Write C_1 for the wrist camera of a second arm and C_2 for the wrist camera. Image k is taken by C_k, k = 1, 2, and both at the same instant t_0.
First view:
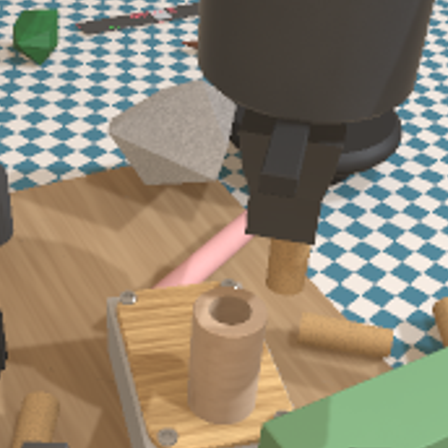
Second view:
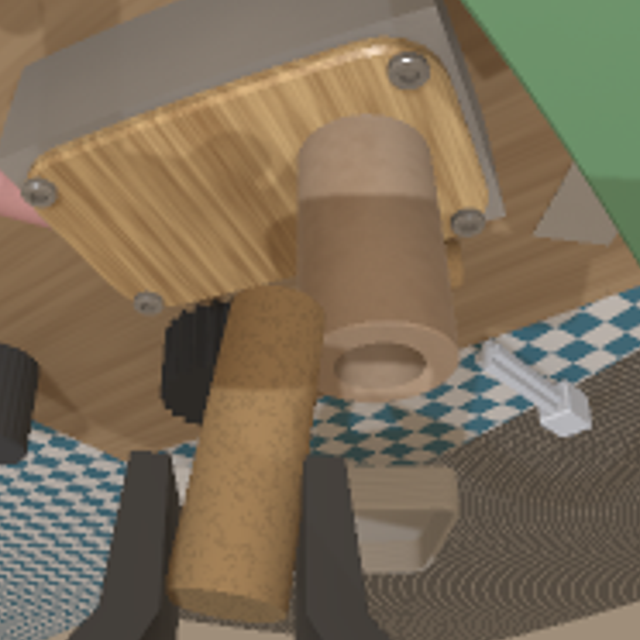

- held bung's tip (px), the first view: (284, 285)
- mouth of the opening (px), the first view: (230, 310)
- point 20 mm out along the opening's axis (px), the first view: (235, 260)
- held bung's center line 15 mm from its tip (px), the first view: (290, 244)
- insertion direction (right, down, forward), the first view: [-0.08, 0.73, 0.68]
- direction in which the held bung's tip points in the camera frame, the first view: [-0.10, 0.82, 0.57]
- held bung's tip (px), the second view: (278, 313)
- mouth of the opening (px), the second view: (379, 367)
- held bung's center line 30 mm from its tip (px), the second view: (237, 534)
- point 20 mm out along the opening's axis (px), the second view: (387, 495)
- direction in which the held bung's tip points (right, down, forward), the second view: [0.16, -0.85, 0.50]
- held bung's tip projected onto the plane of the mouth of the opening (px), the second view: (278, 306)
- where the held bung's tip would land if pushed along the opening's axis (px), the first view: (284, 287)

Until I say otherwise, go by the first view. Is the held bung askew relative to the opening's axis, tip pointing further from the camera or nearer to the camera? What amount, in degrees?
nearer, 8°

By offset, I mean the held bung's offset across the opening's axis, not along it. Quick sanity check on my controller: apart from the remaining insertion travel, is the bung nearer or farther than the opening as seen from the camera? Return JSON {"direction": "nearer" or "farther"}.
{"direction": "farther"}
